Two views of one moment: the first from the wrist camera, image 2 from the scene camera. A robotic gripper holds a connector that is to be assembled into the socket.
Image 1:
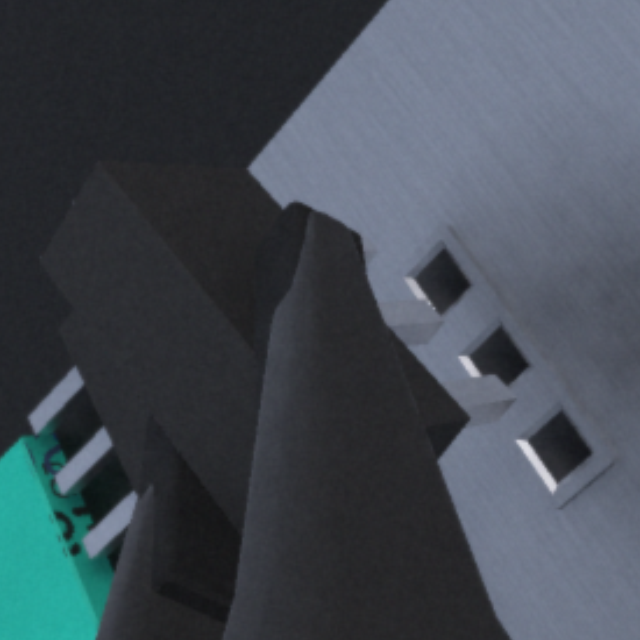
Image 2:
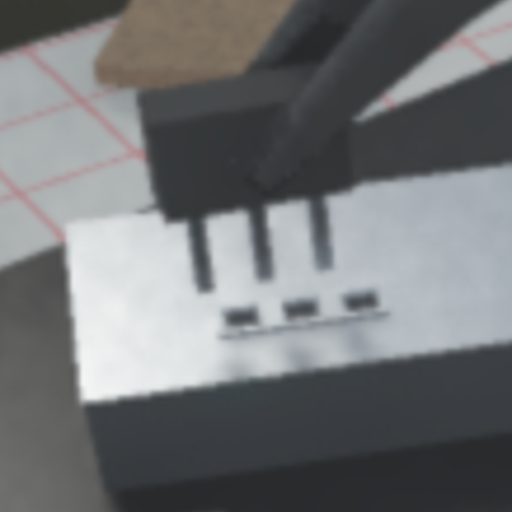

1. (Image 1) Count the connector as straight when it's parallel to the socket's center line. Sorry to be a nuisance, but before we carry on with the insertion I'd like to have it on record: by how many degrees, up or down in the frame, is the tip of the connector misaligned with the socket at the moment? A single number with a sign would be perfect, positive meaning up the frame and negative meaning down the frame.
+1.5°
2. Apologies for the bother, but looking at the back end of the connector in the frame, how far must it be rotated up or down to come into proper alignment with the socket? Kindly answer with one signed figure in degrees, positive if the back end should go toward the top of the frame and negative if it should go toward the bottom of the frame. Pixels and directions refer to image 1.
+1.5°
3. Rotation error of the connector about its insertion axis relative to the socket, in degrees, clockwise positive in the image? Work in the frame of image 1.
-7.8
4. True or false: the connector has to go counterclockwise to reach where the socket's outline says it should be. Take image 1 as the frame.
False.
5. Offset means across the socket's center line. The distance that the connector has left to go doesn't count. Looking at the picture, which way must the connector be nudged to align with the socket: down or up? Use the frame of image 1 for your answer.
Down
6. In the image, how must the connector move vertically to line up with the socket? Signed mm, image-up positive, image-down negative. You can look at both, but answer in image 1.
-5 mm
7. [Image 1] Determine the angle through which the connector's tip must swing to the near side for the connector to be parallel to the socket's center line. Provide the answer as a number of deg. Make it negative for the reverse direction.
+1.0
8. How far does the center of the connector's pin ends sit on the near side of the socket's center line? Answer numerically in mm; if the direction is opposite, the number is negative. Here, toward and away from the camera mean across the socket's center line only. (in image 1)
-3
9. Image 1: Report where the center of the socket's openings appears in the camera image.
[495, 361]
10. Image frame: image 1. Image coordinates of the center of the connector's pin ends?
[426, 321]
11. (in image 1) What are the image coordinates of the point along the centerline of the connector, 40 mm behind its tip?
[184, 342]
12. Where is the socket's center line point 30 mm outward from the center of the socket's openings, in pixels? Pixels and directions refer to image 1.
[334, 375]
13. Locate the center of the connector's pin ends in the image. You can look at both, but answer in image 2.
[264, 276]
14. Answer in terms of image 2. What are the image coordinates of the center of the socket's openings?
[301, 308]
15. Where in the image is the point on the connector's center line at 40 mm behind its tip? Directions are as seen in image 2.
[240, 101]
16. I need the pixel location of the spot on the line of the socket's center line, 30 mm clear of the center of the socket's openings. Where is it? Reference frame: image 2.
[279, 181]
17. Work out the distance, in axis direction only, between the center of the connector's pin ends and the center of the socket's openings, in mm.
9 mm
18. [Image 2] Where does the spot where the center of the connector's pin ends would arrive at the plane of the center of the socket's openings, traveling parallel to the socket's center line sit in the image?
[270, 312]
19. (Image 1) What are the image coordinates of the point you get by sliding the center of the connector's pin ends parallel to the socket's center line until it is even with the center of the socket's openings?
[467, 319]
